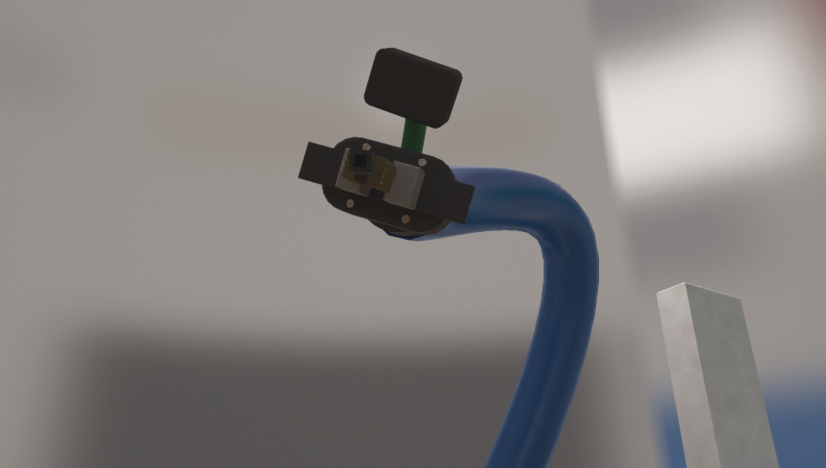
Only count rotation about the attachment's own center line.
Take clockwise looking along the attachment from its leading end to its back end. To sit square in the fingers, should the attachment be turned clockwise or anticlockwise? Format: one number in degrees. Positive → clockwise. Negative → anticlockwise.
+11.0
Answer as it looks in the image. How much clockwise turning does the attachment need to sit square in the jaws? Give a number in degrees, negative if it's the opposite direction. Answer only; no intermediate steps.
+11.0
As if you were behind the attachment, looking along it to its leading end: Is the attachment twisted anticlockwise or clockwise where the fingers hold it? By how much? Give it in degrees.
11.0° clockwise
